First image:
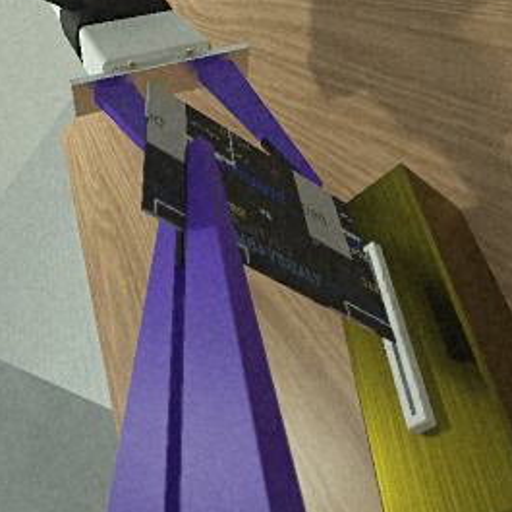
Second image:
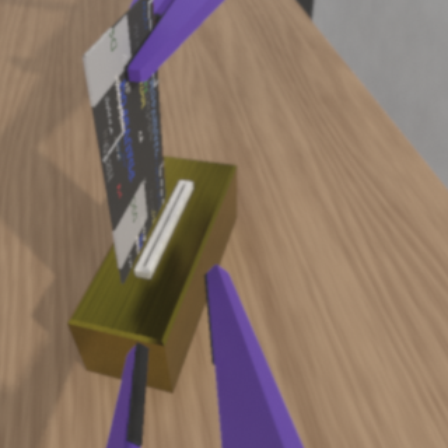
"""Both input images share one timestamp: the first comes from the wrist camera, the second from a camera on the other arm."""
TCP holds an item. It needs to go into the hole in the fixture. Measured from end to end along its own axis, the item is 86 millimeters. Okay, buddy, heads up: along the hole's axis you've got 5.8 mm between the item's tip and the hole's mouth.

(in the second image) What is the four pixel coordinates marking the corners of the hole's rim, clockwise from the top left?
x=182, y=184, x=185, y=185, x=146, y=265, x=142, y=264
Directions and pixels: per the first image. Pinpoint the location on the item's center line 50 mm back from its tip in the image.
x=248, y=195
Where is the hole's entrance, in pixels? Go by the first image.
x=387, y=322
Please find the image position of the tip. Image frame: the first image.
x=368, y=265
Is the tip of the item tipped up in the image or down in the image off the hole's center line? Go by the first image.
Up
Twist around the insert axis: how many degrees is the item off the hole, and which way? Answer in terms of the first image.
2°, counterclockwise
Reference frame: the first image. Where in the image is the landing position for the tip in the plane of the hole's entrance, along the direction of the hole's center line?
x=380, y=273
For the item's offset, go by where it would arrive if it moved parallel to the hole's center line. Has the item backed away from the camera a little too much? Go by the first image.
Yes
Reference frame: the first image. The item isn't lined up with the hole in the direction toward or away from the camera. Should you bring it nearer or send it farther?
Nearer
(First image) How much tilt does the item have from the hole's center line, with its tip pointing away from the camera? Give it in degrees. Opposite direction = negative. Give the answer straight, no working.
+1
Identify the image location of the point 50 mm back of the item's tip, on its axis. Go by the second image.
x=133, y=128
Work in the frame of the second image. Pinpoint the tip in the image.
x=145, y=236
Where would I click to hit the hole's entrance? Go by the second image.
x=165, y=221
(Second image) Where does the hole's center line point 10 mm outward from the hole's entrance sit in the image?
x=163, y=204
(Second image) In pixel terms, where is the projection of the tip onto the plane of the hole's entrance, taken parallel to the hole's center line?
x=147, y=246
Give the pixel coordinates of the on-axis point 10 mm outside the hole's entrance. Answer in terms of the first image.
x=365, y=308
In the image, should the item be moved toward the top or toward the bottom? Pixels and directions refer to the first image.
Bottom
